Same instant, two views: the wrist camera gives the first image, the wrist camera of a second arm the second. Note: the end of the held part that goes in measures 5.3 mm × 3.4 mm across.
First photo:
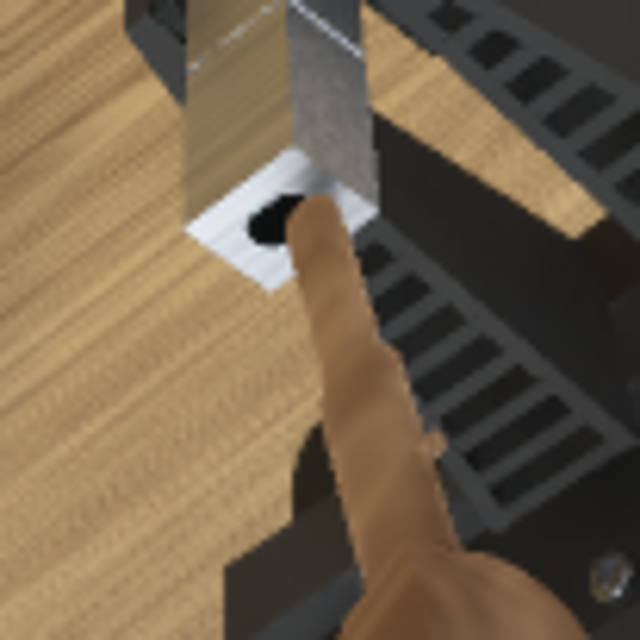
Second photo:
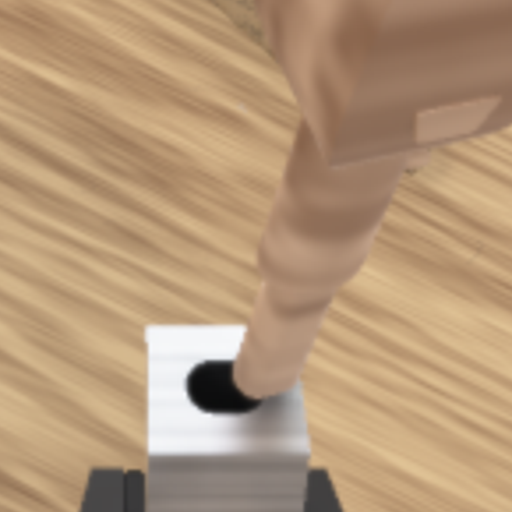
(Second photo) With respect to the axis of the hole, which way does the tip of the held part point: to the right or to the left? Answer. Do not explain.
Left
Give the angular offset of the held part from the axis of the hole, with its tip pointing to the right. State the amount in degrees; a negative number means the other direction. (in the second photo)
-8
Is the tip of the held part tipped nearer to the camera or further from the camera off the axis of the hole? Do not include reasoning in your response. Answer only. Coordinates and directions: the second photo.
Further
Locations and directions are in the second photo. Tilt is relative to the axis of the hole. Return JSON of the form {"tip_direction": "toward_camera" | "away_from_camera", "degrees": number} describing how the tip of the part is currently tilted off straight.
{"tip_direction": "away_from_camera", "degrees": 5}
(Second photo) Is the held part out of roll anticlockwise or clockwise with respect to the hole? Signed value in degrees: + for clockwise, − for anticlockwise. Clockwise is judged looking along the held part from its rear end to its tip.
-18
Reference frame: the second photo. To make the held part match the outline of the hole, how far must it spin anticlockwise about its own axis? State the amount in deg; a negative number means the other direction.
-18
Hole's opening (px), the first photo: [281, 220]
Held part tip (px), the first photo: [311, 218]
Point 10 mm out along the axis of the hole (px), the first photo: [285, 323]
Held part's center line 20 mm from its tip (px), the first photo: [373, 433]
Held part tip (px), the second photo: [265, 372]
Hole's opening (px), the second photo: [224, 386]
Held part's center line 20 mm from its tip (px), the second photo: [323, 221]
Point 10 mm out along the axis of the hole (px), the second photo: [230, 302]
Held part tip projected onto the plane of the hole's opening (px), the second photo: [264, 387]
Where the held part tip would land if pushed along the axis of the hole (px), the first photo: [310, 200]
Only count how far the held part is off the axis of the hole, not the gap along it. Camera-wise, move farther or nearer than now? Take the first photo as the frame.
Farther
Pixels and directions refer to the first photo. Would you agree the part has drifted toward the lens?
Yes
